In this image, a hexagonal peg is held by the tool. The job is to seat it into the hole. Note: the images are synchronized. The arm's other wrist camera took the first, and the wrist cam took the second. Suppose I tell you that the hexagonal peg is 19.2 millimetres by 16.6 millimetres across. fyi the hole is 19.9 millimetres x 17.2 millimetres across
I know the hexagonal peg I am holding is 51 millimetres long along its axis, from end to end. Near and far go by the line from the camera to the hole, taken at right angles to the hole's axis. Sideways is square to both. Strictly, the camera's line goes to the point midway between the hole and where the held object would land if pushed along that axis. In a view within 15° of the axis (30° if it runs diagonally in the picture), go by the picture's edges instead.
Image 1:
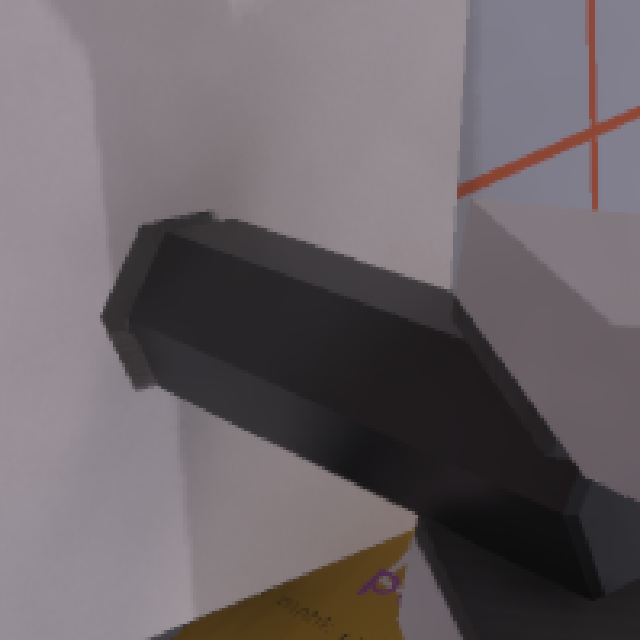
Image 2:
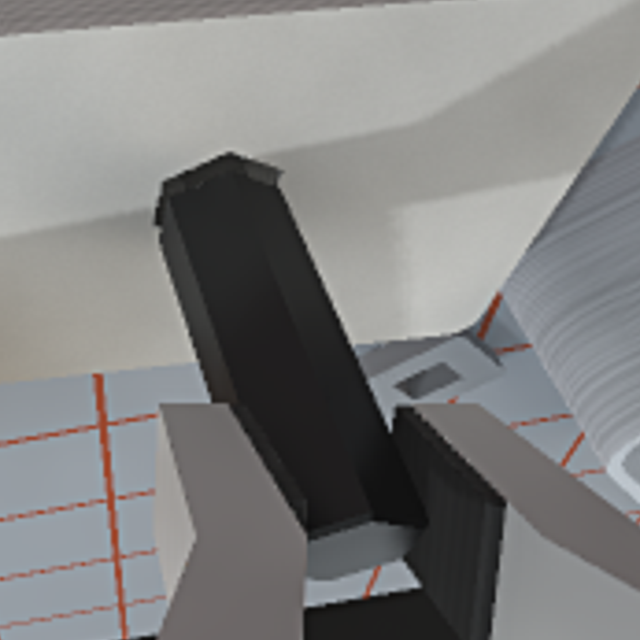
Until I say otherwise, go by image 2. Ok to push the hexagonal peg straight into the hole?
Not yet. Move the hexagonal peg 0.5 mm right and 1.3 mm towards the camera. Then slide it straight in.
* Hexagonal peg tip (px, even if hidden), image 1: (191, 299)
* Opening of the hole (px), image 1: (175, 299)
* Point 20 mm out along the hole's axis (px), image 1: (319, 359)
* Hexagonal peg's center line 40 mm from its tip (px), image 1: (523, 436)
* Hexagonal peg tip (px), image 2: (216, 210)
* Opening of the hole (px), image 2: (216, 199)
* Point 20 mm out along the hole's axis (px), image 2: (260, 312)
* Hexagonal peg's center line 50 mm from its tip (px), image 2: (346, 547)
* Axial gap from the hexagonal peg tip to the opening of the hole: 1.1 mm
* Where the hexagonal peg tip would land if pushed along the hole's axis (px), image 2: (214, 205)
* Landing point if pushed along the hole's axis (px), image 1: (184, 296)
